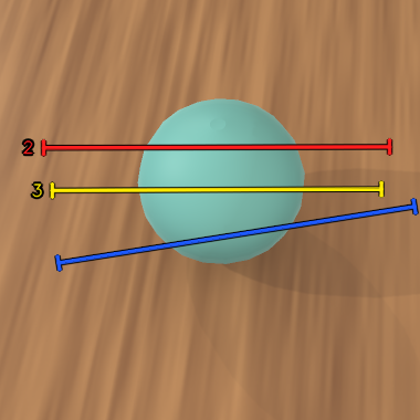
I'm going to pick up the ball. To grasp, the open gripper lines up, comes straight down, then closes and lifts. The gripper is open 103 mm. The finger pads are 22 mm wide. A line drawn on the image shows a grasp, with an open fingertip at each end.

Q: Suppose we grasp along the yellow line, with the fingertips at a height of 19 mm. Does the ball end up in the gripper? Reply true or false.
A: true
